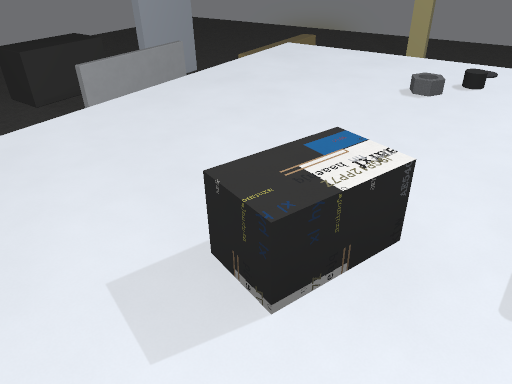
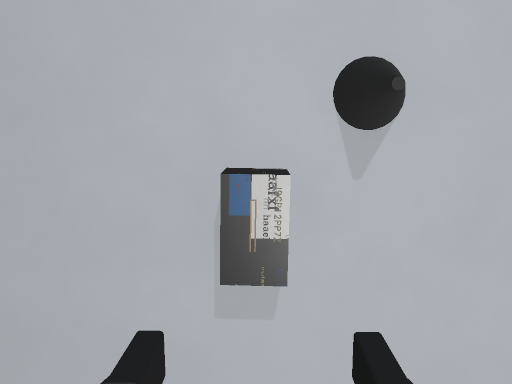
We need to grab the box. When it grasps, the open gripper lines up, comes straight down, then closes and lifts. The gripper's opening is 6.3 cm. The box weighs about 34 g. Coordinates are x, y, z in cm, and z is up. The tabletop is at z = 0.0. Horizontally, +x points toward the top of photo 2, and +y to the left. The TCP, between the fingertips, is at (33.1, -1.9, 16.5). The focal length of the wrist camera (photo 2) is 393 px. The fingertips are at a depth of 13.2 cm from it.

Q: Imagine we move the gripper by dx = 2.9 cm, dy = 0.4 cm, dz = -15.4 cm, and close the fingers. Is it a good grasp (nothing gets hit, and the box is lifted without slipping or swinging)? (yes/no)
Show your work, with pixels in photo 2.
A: Open fingertips: (211, 195) and (300, 195)
Their height above the table: 1.2 cm
Way in: clear.
The fingers overlap it by 3.0 cm from their tips.
Width at the pads: 4.4 cm
Once gripped, the pads press on it head-on.
Weight: about 34 g
Center of mass: (255, 223), 1.8 cm horizontally from the middle of where it's gripped
The pads can hold that.
Answer: yes

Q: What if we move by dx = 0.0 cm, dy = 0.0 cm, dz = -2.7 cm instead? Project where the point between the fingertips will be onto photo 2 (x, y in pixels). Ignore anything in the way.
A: (259, 317)

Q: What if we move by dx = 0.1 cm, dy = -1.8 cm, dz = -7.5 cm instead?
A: (295, 273)
